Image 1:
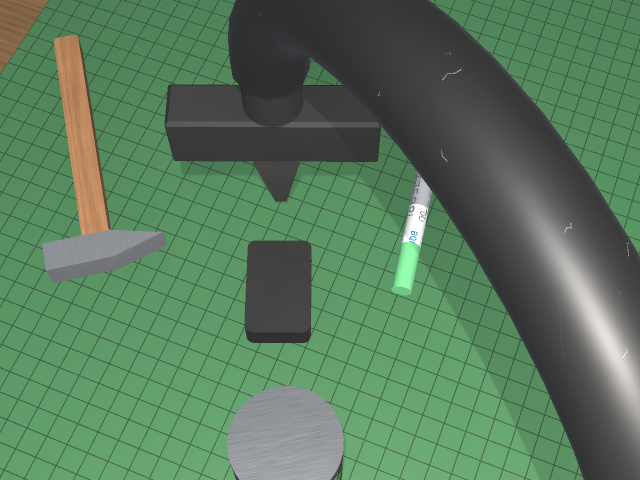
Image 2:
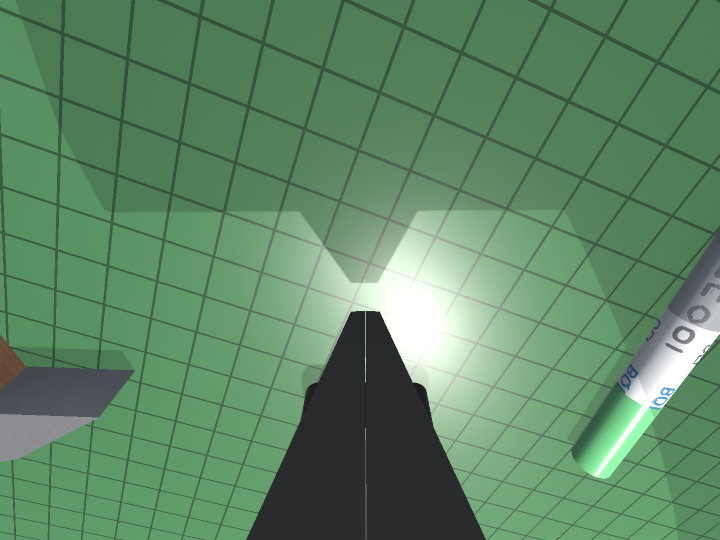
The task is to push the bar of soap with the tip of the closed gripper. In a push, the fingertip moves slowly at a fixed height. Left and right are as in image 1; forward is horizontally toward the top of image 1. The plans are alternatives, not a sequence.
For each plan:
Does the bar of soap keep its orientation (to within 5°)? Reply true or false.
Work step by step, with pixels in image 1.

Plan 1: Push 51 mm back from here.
Center of mass: (279, 291)
Path: (281, 199) to (279, 255)
The line of the push goes through the center of mass.
That leaves almost no lever to turn it.
Answer: true

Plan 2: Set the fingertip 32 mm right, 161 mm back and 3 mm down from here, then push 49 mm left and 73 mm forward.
Center of mass: (279, 291)
Path: (319, 389) to (257, 299)
Looking along the push, its line passes 18 mm left of the center of mass.
Pushing on the left turns it clockwise.
Answer: false
